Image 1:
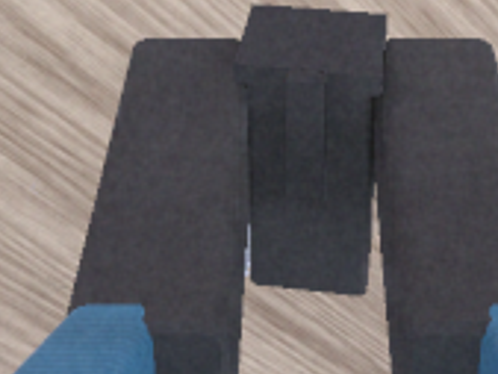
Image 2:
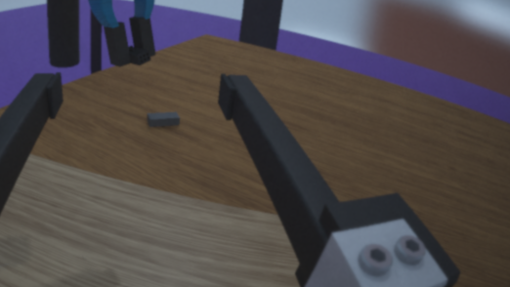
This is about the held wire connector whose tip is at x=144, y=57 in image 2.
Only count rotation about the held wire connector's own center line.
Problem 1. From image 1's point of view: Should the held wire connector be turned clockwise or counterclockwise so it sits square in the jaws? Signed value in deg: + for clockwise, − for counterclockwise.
-7.8

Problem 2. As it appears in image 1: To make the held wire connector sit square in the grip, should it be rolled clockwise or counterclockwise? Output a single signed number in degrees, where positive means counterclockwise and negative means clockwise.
7.8

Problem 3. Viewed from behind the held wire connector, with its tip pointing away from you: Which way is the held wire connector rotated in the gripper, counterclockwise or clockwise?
clockwise
